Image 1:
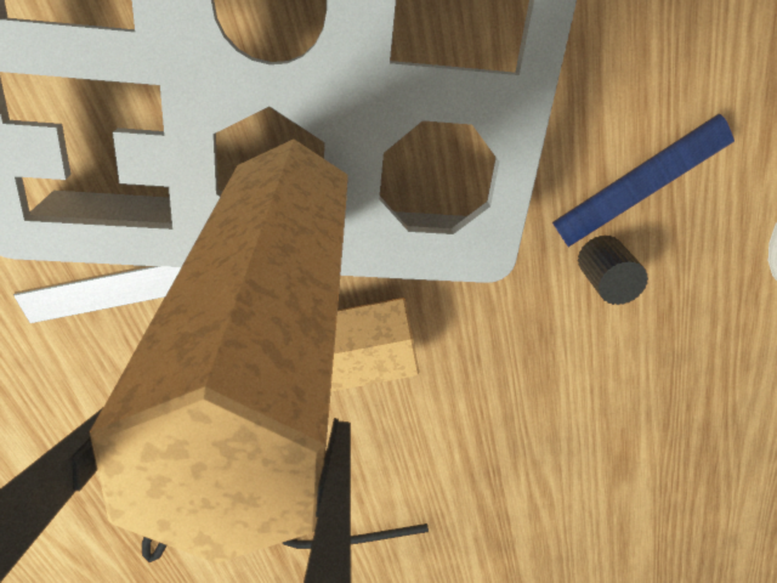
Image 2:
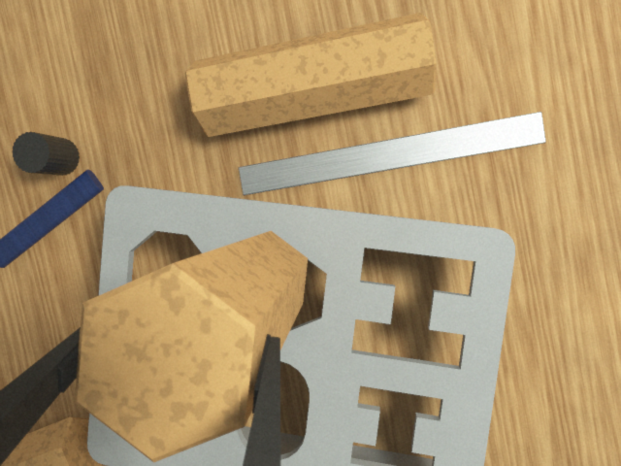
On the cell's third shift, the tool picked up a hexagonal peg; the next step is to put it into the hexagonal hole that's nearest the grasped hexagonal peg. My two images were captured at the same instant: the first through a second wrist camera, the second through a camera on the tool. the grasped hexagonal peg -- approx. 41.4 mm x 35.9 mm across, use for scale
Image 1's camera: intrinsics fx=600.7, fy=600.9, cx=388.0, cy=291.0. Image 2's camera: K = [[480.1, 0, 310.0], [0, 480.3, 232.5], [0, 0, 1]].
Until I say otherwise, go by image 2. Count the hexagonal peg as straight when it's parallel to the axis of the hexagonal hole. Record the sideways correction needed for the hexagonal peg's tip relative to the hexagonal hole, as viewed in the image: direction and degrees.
Right, 3°
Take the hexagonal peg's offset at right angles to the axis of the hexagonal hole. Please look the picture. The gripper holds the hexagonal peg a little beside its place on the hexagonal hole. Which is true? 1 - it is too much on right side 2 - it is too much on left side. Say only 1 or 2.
2
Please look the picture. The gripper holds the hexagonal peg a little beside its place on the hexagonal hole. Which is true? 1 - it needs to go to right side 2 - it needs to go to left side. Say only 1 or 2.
1
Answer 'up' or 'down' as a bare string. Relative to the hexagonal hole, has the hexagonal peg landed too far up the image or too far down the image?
up
